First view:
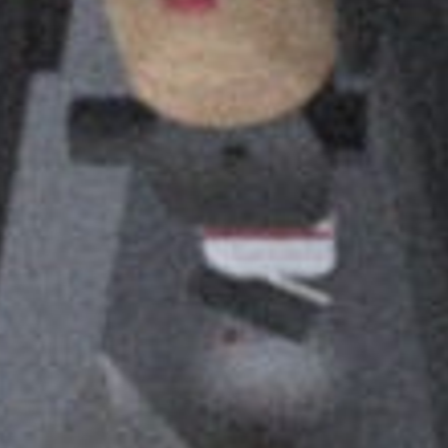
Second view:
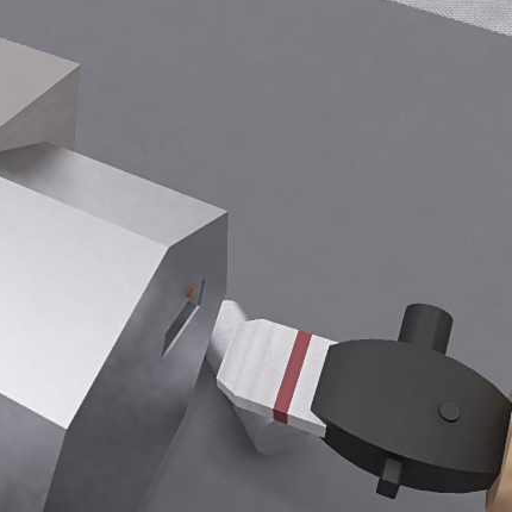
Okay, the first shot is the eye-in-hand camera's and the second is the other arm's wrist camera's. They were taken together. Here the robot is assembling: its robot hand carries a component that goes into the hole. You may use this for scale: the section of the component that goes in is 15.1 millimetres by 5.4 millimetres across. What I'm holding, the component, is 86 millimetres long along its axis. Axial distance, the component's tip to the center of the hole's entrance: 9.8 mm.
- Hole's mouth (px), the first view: [255, 297]
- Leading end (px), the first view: [276, 260]
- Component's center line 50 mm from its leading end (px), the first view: [221, 16]
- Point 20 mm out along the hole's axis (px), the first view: [253, 217]
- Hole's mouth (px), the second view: [183, 318]
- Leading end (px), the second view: [226, 354]
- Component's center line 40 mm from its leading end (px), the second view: [469, 436]
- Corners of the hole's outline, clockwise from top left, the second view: [204, 278], [199, 306], [161, 361], [166, 333]
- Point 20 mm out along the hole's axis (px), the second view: [287, 365]
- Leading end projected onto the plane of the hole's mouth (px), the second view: [177, 331]
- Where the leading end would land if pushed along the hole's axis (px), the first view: [276, 297]
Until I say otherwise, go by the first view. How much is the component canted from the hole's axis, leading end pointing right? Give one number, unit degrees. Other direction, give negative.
6
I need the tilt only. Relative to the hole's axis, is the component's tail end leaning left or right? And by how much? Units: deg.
Left, 6°
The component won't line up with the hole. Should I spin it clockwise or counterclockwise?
Spin it 23° clockwise.
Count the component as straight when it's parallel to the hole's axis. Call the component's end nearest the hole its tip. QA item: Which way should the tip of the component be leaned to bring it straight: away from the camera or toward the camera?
The tip should be leaned 3° toward the camera.
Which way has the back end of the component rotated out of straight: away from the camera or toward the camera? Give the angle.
Toward the camera, 3°
